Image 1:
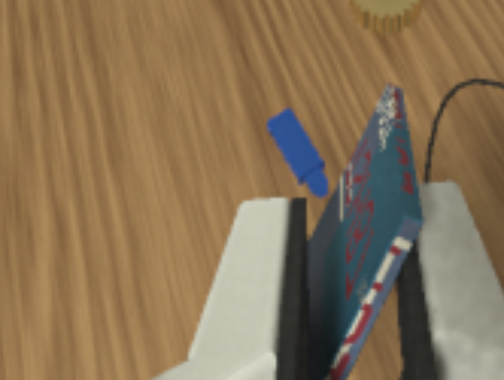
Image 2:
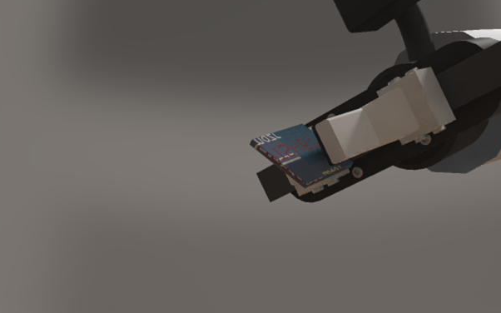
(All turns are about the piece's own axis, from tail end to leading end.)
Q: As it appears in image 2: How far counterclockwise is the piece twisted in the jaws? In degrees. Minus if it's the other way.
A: 30
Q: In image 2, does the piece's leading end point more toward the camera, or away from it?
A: toward
